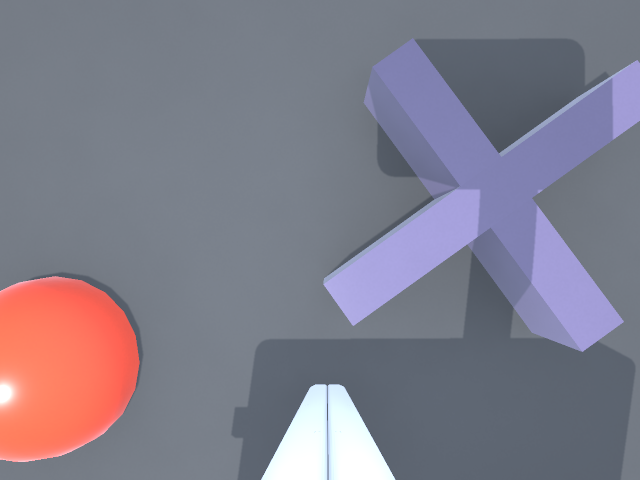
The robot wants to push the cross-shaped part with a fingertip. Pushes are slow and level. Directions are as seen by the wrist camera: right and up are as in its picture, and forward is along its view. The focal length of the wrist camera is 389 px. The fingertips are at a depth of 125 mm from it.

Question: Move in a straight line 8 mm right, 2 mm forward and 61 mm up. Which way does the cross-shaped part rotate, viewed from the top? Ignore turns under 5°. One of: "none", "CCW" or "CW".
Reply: CW
